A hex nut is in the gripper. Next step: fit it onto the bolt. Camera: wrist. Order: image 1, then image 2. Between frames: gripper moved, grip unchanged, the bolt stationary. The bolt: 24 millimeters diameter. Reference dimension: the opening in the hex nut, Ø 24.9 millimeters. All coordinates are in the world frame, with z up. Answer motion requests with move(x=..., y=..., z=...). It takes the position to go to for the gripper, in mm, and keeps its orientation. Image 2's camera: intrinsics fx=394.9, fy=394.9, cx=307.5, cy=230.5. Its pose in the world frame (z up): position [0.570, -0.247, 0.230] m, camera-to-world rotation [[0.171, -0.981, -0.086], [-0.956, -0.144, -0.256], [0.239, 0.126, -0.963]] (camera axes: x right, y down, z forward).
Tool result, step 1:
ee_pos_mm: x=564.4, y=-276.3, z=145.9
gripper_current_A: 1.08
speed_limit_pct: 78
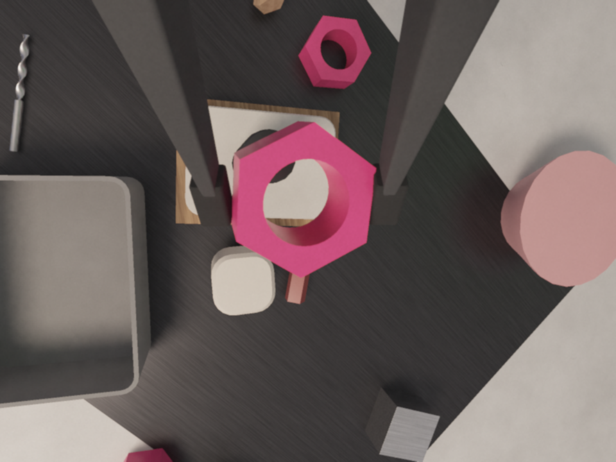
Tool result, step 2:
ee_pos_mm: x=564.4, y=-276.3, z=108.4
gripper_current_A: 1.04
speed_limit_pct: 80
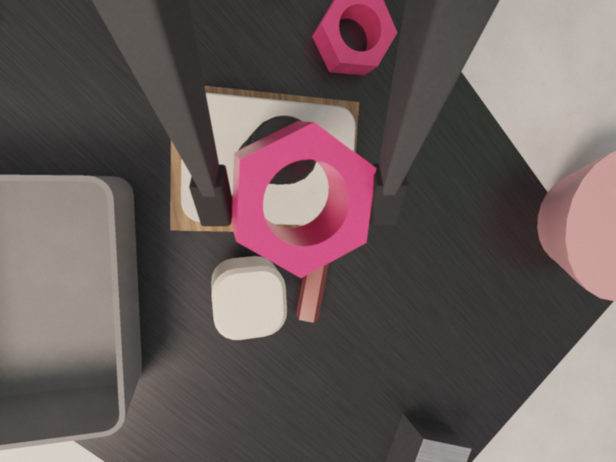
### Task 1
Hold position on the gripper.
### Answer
move(x=564.4, y=-276.3, z=108.4)
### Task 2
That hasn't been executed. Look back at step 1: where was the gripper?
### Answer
x=564.4, y=-276.3, z=145.9
